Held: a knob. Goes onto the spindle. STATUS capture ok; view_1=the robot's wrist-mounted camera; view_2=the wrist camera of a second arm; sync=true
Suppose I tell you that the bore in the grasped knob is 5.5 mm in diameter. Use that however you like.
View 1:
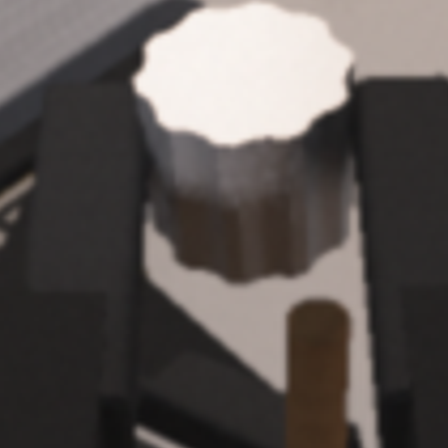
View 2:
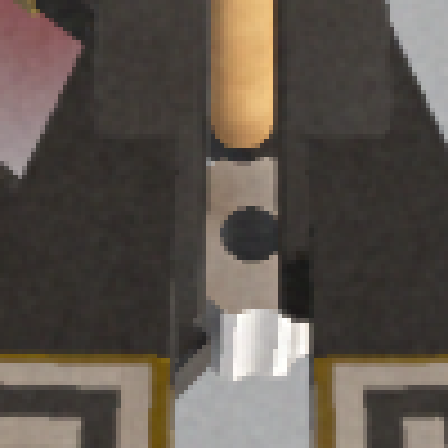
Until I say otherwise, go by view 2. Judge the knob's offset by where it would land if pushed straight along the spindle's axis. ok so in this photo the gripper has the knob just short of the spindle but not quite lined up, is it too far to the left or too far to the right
too far to the right

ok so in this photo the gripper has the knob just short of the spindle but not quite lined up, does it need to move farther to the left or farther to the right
farther to the left

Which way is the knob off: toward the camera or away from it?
Toward the camera, 7 mm.

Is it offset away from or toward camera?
Toward
